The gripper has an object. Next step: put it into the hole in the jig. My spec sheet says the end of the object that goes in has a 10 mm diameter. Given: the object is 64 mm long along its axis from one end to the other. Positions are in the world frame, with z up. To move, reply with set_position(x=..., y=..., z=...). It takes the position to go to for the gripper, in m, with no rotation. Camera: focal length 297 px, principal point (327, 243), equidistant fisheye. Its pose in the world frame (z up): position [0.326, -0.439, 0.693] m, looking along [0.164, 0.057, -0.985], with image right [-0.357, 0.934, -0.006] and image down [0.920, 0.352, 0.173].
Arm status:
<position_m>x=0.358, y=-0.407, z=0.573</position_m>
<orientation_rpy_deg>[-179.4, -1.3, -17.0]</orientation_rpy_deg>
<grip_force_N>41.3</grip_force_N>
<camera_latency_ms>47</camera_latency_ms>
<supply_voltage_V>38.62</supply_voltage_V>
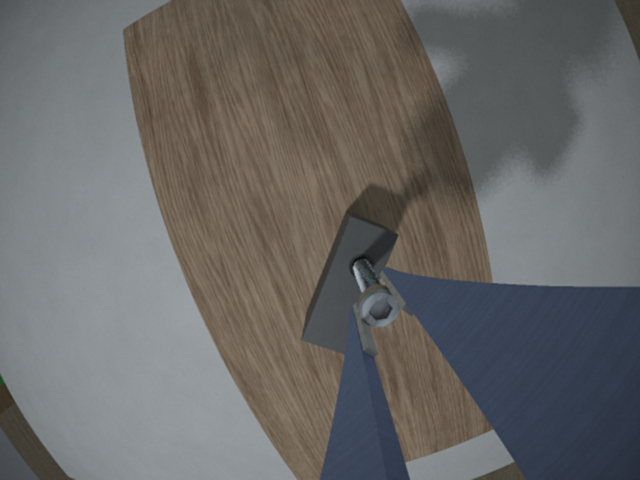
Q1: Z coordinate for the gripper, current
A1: 0.573 m

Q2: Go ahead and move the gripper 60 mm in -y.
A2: set_position(x=0.358, y=-0.467, z=0.573)

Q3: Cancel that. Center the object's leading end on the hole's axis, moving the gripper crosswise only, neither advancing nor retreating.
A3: set_position(x=0.358, y=-0.407, z=0.573)
